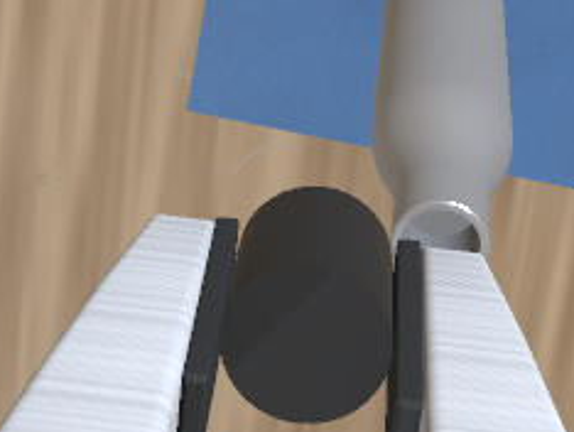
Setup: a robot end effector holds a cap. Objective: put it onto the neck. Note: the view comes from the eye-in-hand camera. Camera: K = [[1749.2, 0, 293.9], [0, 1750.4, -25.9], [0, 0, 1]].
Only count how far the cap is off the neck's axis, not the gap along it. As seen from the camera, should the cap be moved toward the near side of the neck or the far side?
far
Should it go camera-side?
No.
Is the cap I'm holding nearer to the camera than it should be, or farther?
It's nearer than it should be.
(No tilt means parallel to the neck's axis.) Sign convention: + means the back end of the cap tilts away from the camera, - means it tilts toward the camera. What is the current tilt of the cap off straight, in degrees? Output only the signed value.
-9.1
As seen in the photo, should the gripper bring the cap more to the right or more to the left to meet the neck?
It should bring it more to the right.
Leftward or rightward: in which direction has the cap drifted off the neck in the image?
Leftward
